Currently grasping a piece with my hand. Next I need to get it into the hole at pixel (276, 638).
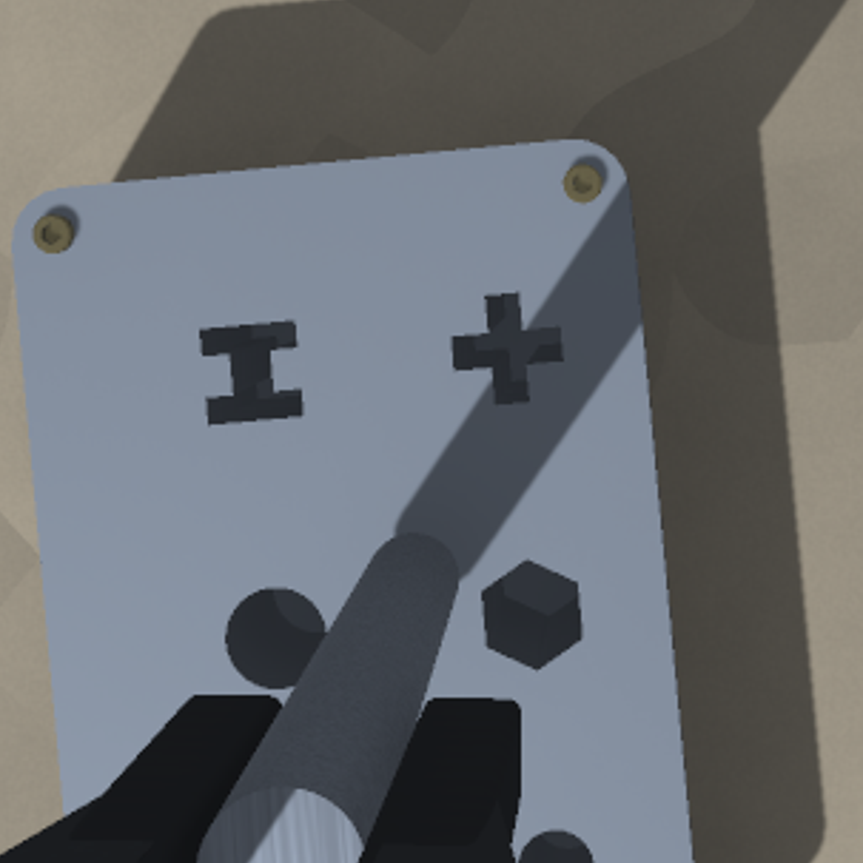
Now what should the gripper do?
Swing the piece's back end 2.6° left, pivoting on its tip. Shift the piece 17.2 mm left and 8.2 mm toward the bottom of the picture. Then push it straight in.
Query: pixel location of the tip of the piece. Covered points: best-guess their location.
(413, 579)
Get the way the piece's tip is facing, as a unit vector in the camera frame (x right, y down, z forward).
[-0.03, 0.03, 1.00]
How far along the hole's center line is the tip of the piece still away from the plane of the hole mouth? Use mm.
4.0 mm
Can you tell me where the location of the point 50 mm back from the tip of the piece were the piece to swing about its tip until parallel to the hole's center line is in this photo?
(327, 722)
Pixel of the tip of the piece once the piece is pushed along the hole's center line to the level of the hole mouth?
(417, 571)
